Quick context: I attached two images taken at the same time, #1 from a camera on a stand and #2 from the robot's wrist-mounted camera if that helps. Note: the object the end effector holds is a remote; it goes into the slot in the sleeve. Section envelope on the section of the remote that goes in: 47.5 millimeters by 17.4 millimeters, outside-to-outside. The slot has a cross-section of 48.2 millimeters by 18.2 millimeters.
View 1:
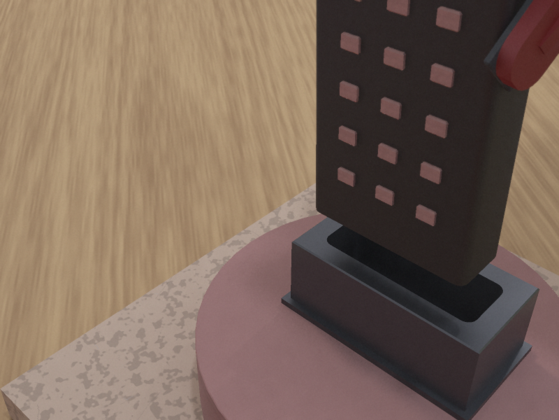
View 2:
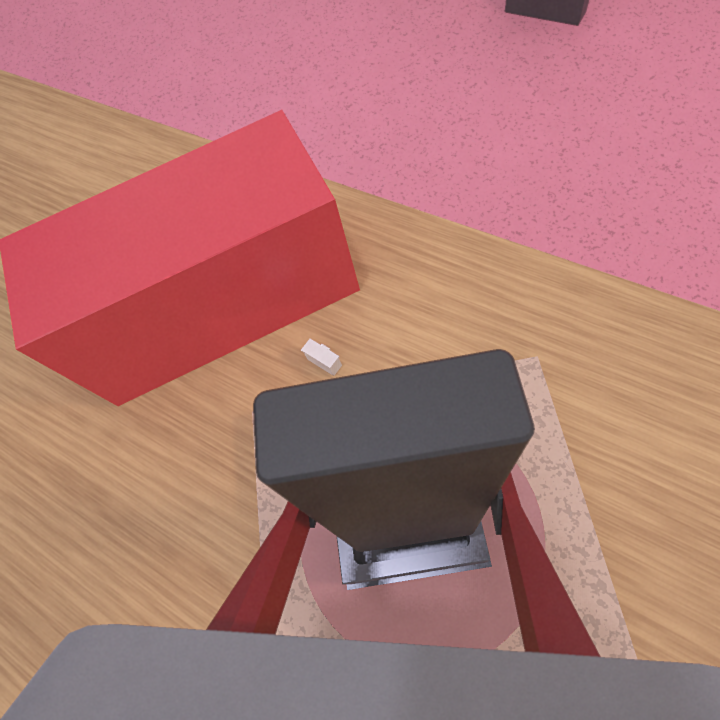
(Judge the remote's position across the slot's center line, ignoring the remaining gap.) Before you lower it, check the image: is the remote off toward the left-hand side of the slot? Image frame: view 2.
No
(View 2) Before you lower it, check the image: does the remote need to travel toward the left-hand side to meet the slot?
Yes
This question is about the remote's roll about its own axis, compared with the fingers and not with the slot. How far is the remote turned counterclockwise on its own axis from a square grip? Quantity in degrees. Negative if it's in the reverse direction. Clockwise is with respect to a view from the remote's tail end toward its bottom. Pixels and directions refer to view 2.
10.7
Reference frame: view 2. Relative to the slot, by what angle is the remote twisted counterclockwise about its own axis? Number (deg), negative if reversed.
-0.4
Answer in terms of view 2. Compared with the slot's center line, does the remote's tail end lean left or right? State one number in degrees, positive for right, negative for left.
1.2
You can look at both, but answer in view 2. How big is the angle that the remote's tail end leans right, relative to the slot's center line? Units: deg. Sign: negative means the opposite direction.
1.2
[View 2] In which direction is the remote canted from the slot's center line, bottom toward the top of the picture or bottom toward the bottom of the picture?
down
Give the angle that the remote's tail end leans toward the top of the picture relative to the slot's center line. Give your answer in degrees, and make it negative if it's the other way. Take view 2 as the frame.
1.6
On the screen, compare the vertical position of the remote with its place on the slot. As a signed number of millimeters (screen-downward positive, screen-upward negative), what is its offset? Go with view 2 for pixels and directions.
-3 mm
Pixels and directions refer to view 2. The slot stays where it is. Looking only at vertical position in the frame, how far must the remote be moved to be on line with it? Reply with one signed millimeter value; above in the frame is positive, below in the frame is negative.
-3 mm
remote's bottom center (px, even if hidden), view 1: [401, 231]
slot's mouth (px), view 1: [411, 263]
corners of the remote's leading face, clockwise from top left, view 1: [315, 210], [352, 184], [495, 255], [461, 288]
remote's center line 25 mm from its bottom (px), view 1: [409, 152]
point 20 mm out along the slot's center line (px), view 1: [420, 205]
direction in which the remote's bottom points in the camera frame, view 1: [0.03, 0.79, 0.61]
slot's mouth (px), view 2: [408, 532]
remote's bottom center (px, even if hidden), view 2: [411, 520]
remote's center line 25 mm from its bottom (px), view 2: [409, 510]
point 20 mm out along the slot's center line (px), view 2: [405, 527]
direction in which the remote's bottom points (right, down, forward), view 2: [0.13, 0.42, 0.90]
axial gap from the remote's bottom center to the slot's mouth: 12 mm
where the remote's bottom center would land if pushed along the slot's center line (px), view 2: [412, 524]
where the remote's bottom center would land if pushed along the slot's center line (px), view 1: [397, 265]
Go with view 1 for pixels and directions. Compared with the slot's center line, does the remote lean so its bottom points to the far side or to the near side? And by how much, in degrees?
0.5° to the far side
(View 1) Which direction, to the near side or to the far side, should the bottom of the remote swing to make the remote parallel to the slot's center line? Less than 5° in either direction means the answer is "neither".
neither
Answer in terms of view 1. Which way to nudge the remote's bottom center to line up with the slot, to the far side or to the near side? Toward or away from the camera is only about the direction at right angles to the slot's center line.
far side
